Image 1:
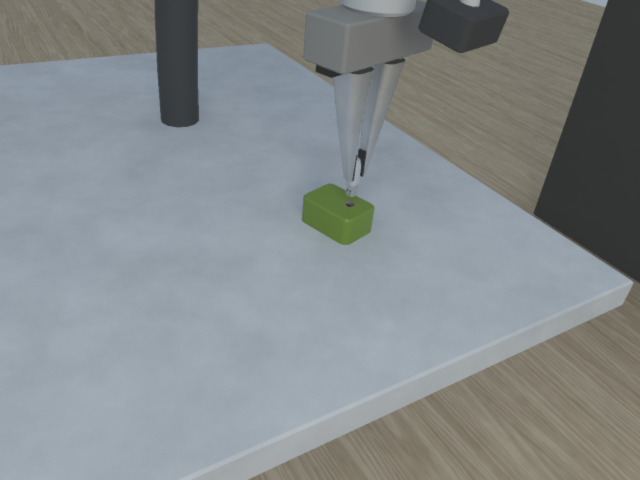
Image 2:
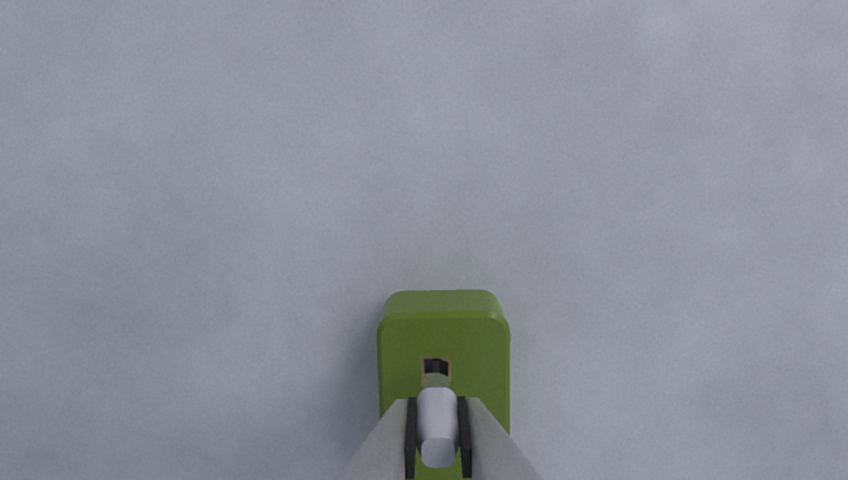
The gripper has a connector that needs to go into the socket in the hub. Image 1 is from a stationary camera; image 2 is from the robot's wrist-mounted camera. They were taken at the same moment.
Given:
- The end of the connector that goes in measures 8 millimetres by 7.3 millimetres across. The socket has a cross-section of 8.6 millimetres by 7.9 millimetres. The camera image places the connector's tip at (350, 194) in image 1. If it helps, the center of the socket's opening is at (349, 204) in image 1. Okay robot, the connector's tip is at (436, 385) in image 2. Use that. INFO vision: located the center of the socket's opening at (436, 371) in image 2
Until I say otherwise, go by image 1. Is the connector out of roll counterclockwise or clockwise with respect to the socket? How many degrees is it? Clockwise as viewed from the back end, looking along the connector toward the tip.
0.0 degrees
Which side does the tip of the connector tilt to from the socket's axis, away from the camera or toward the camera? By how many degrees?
0.0 degrees
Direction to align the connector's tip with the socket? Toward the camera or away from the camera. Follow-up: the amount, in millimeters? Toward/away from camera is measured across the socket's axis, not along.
0.0 mm
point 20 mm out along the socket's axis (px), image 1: (351, 185)
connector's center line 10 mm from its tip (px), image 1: (351, 185)
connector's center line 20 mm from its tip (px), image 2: (437, 418)
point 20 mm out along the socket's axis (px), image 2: (436, 400)
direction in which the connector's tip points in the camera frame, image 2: [0.01, -0.18, 0.98]
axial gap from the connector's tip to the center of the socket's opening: 10.3 mm
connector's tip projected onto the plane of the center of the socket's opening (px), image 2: (436, 371)
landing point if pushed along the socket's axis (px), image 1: (349, 204)
